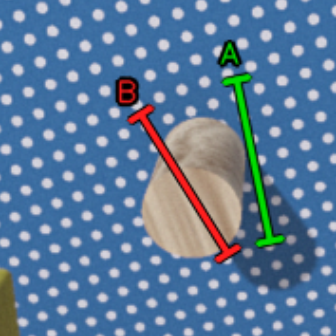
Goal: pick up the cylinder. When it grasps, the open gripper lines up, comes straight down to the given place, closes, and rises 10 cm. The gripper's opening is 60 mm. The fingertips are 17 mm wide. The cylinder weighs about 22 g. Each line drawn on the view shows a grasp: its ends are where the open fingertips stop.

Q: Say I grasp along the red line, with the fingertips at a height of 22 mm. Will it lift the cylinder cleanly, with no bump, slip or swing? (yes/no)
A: yes
